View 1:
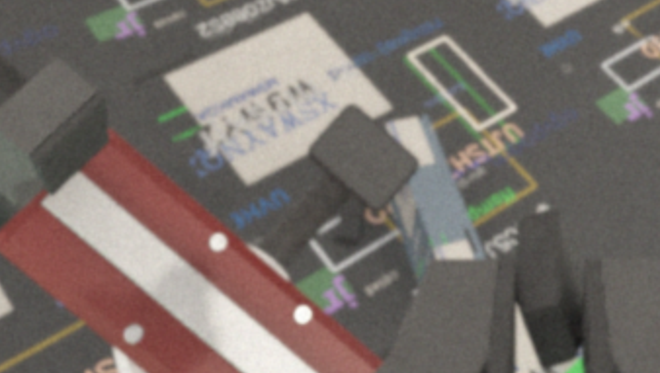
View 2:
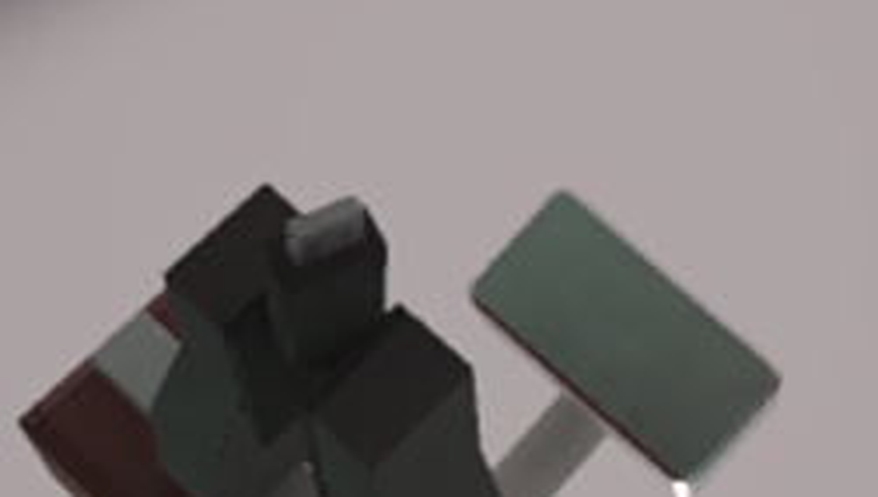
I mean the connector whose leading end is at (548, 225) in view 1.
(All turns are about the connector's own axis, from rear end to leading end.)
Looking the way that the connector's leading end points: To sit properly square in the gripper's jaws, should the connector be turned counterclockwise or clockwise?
Clockwise

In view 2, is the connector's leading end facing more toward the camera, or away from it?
Toward

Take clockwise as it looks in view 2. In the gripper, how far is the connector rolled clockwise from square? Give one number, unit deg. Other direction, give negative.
19

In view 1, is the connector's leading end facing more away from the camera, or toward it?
Away

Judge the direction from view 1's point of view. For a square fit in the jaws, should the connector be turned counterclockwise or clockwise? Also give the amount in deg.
19 degrees clockwise
